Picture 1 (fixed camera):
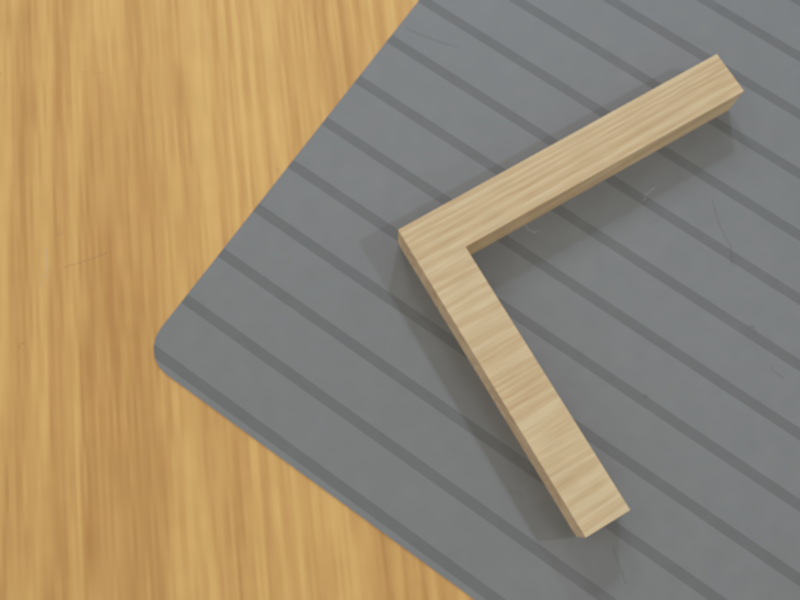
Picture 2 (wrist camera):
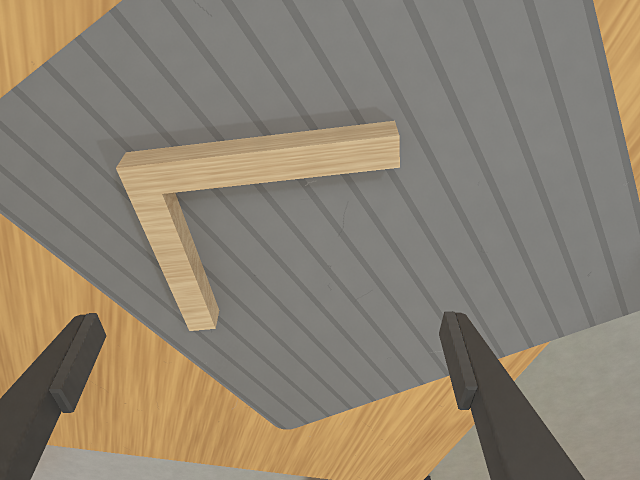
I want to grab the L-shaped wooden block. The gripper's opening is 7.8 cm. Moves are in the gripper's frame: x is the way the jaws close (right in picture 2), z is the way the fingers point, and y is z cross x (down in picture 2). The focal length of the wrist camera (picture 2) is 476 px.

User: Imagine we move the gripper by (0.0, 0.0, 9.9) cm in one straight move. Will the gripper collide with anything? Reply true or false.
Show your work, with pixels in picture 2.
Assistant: Path of the gripper's tip: (272, 322) to (289, 130)
Height above the table: 17.0 cm to 7.2 cm
Nothing is in the way.
Answer: false

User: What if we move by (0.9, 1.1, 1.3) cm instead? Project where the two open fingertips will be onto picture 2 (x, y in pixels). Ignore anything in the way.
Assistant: (166, 314) and (459, 313)

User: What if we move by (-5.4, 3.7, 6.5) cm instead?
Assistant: (48, 257) and (251, 256)

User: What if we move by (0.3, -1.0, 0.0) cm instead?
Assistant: (104, 294) and (462, 292)

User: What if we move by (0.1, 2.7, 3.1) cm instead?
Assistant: (162, 305) and (409, 304)

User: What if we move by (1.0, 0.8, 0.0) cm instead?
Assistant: (152, 346) and (474, 345)

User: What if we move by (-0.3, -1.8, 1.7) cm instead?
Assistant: (95, 215) and (426, 214)
